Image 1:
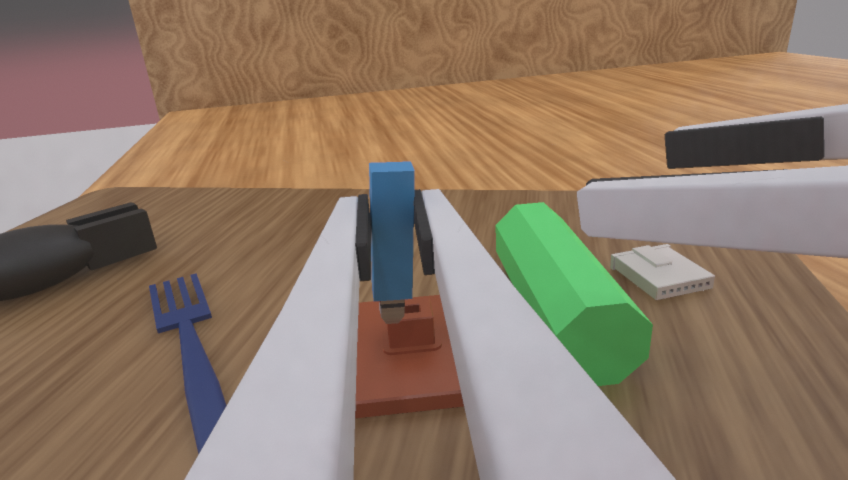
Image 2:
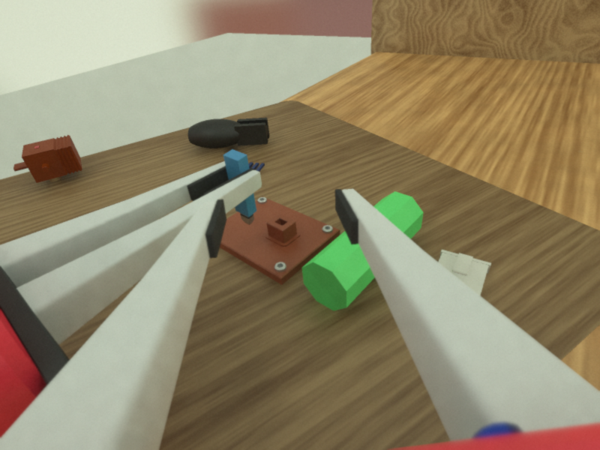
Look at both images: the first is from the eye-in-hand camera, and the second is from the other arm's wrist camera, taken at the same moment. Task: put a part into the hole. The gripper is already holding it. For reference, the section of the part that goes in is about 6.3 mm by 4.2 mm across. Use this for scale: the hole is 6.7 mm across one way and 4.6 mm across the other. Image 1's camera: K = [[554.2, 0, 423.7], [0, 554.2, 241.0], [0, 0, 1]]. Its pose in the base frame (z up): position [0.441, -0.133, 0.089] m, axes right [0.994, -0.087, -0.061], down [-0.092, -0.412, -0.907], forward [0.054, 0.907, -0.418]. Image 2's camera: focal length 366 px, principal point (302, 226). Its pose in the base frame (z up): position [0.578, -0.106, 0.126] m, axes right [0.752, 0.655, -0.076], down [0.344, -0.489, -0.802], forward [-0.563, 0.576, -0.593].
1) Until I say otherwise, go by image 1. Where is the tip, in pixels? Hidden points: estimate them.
(392, 321)

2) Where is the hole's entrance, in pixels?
(409, 308)

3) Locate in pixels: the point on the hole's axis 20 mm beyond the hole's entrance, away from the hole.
(404, 250)

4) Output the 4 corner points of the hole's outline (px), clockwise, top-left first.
(397, 306), (419, 303), (420, 311), (398, 313)

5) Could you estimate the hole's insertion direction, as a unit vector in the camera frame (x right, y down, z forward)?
[0.06, 0.91, 0.42]

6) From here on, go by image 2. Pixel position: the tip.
(248, 222)

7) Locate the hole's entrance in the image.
(280, 221)

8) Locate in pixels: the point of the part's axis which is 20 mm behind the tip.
(242, 194)

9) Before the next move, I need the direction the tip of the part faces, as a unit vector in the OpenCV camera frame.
[0.05, 0.74, 0.67]

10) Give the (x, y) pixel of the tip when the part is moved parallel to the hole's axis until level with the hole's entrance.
(251, 235)

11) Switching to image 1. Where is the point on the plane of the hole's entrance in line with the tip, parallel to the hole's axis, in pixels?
(394, 347)

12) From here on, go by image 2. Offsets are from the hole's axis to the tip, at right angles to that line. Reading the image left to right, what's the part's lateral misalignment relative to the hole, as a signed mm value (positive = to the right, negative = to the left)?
-18.6 mm

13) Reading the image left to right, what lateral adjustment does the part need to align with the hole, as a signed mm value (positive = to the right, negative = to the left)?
+18.6 mm

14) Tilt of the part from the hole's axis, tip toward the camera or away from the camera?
away

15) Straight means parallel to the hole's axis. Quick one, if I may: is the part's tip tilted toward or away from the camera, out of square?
Away

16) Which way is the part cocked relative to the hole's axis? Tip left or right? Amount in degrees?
0.4° left

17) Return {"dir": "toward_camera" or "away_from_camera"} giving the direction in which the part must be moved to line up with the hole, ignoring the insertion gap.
{"dir": "away_from_camera"}

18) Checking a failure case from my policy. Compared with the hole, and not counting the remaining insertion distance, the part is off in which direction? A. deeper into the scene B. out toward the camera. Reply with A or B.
B

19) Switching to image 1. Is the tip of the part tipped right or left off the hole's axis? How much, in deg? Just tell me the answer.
4.6° left

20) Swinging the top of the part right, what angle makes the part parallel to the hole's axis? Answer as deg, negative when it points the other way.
-4.6

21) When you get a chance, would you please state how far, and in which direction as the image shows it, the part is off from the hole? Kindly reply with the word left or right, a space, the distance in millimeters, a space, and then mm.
left 5.2 mm

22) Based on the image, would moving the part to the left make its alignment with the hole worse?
Yes
